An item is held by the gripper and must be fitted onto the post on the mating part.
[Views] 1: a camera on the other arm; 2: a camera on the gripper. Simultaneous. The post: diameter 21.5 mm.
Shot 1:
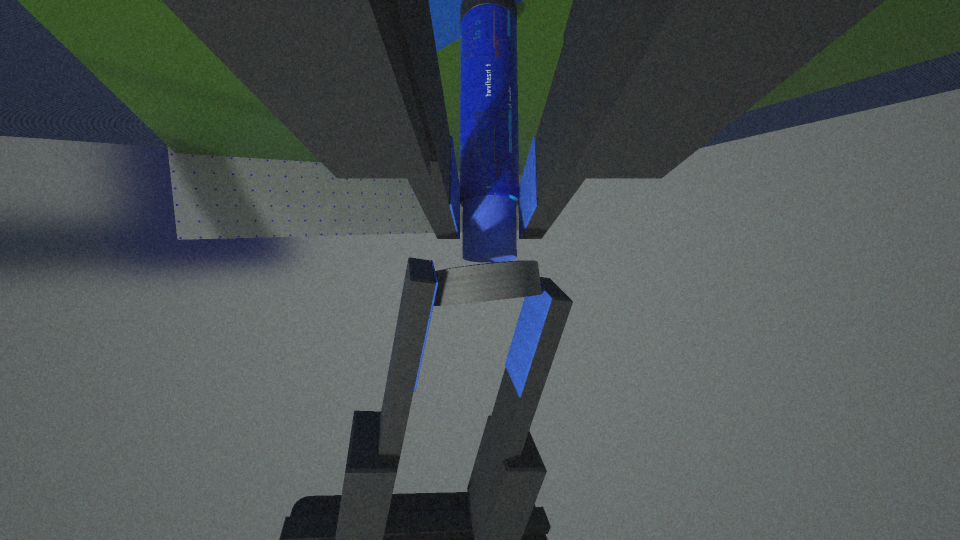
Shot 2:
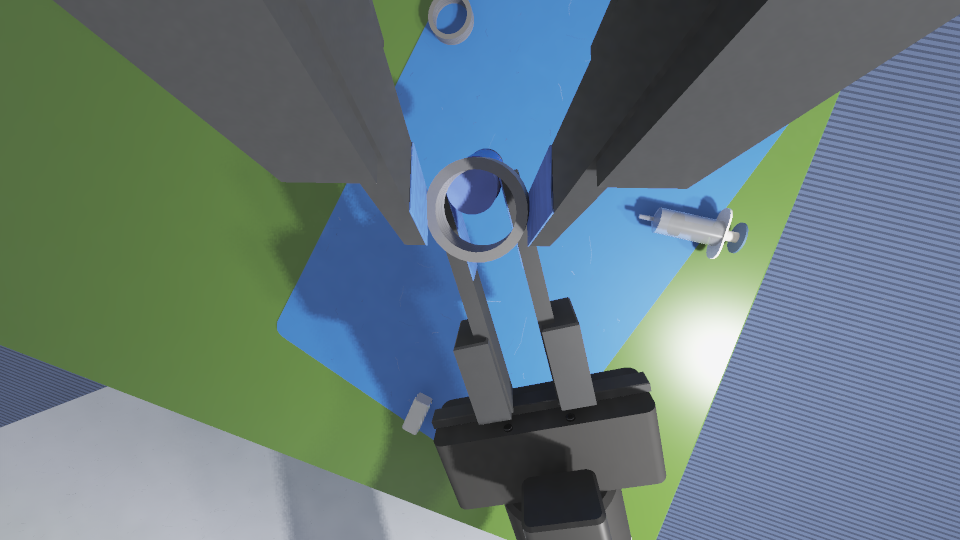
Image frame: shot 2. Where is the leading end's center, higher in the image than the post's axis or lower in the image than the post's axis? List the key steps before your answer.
Leading end at [481, 207], post at [471, 189]
Gap along the axis ≈ 5.1 mm
Pushed straight on, it lands at [481, 205]
Its miss has a component of 16.1 px toward the bottom of the picture
Scale that way ≈ 2.38 px/mm
Offset = 16.1 / 2.38 = 6.8 mm
So: Lower
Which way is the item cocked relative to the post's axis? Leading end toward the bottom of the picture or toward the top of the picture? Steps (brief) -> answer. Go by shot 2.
Leading end at [481, 207]
10 mm back along its center line: [476, 211]
If it were straight, that would be at [479, 212]
The difference has a component of 1.2 px toward the top of the picture
At about 2.57 px/mm, that's 1.2 / 2.57 = 0.5 mm
Its rear end leans asin(0.5 / 10) = 3° that way, so its leading end points toward the bottom of the picture
So: Down
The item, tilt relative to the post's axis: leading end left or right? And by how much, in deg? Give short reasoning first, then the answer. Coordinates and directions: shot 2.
Leading end at [481, 207]
10 mm back along its center line: [476, 211]
If it were straight, that would be at [479, 212]
The difference has a component of 3.2 px left
At about 2.58 px/mm, that's 3.2 / 2.58 = 1.2 mm
Its rear end leans asin(1.2 / 10) = 7° that way, so its leading end points right
So: 7° right
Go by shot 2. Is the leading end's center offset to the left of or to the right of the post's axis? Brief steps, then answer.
Leading end at [481, 207], post at [471, 189]
Gap along the axis ≈ 5.1 mm
Pushed straight on, it lands at [481, 205]
Its miss has a component of 10.2 px right
Scale that way ≈ 2.36 px/mm
Offset = 10.2 / 2.36 = 4.3 mm
So: Right
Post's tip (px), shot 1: [489, 258]
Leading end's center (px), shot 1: [483, 267]
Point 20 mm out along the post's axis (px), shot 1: [489, 309]
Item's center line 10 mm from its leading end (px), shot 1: [486, 294]
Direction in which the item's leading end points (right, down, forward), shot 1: [-0.11, -0.99, 0.07]
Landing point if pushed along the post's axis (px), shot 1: [483, 254]
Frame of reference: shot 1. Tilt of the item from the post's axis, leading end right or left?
Left
